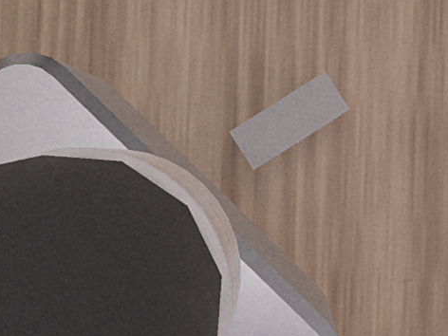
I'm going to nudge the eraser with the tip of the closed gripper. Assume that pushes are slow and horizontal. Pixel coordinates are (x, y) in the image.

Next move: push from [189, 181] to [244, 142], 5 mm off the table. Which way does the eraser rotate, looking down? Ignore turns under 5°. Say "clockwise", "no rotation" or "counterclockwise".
no rotation
